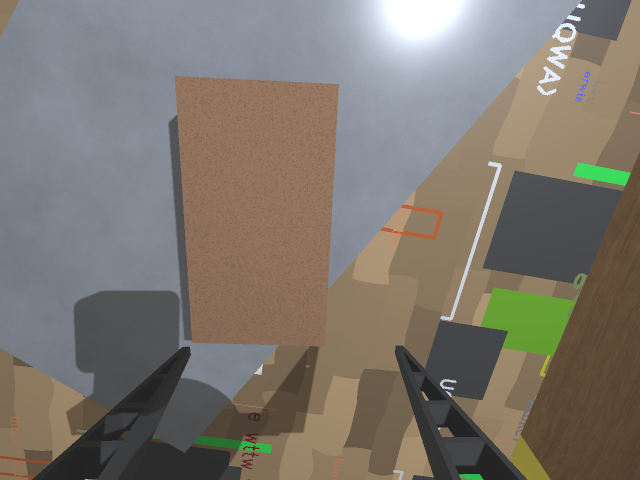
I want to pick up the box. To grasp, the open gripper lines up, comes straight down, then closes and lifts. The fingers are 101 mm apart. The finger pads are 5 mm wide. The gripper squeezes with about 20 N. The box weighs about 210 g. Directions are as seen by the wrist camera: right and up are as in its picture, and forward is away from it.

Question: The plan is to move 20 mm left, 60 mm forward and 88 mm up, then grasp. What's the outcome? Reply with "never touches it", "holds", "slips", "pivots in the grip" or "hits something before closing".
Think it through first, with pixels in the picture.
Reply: Open fingertips: [192, 188] and [346, 188]
Their height above the table: 30 mm
Way in: clear.
The fingers overlap it by 31 mm from their tips.
Width at the pads: 86 mm
Once gripped, the pads press on it head-on.
Weight: about 210 g
Center of mass: [264, 214], 17 mm horizontally from the middle of where it's gripped
The pads can hold that.
Answer: holds

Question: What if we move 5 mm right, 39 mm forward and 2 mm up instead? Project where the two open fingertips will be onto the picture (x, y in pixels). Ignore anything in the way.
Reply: [220, 327] and [389, 326]

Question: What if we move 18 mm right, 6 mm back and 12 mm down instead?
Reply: [223, 379] and [434, 377]

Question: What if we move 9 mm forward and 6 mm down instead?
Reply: [196, 356] and [391, 355]

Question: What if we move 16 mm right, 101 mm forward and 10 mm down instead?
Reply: [257, 325] and [390, 324]
